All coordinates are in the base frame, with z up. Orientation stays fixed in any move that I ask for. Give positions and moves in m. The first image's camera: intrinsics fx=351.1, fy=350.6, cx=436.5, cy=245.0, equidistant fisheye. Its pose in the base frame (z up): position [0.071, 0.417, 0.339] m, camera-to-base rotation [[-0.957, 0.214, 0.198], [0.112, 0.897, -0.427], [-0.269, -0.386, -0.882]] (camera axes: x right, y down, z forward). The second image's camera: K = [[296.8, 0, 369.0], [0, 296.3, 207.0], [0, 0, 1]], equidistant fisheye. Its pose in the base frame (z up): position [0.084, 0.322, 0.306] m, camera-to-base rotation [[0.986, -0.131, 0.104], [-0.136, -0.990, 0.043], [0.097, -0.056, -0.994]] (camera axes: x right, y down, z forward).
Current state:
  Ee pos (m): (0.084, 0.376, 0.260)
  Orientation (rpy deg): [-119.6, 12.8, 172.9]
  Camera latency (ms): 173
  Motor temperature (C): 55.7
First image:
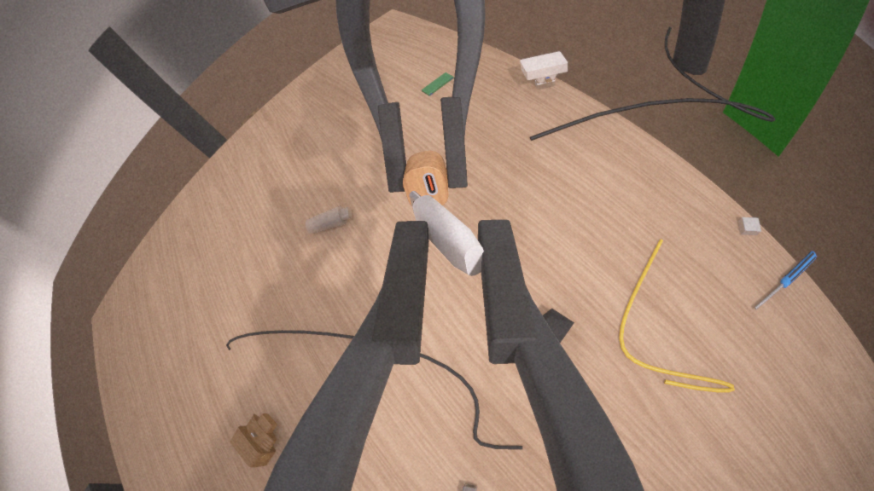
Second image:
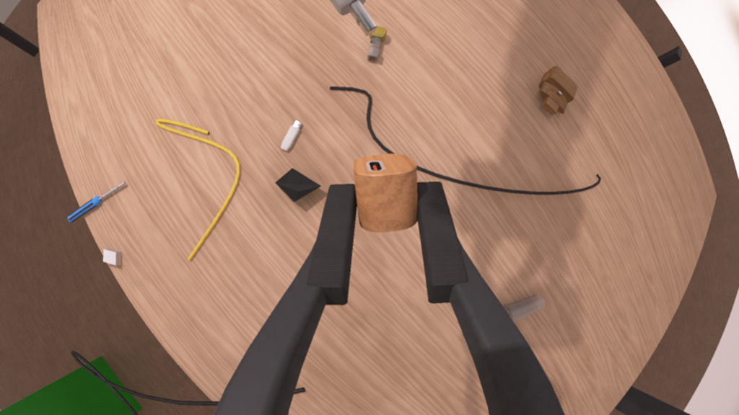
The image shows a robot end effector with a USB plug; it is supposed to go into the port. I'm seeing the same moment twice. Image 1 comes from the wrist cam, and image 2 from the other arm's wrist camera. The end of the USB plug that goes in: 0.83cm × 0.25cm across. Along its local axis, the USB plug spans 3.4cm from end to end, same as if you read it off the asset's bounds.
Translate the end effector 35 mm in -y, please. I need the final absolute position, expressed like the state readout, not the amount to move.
(0.084, 0.341, 0.260)

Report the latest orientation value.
[-119.6, 12.8, 172.9]

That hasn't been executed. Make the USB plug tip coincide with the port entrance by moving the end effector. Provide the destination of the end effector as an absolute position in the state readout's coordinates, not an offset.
(0.084, 0.352, 0.234)
